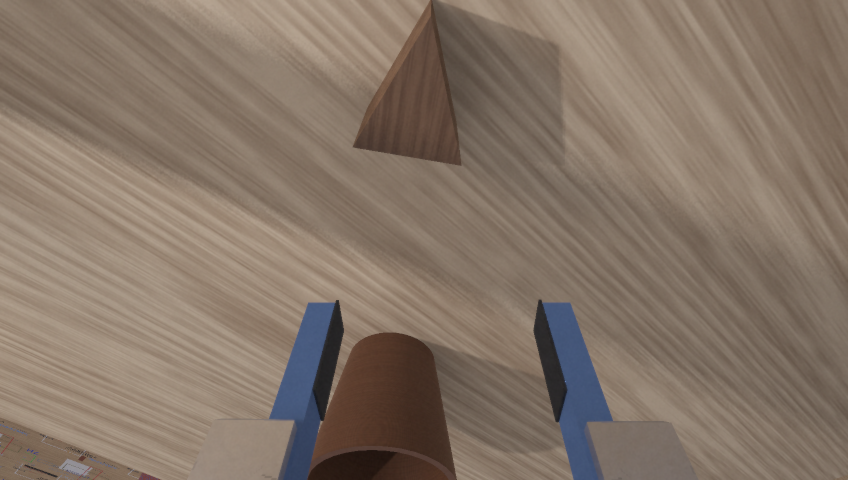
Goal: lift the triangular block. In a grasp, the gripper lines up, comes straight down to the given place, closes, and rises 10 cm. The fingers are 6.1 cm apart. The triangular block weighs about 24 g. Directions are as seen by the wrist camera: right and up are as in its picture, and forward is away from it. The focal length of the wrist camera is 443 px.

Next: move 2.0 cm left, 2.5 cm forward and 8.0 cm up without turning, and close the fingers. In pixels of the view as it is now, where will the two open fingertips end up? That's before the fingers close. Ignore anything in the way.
[299, 90] and [463, 87]

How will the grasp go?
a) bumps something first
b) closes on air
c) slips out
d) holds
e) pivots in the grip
d
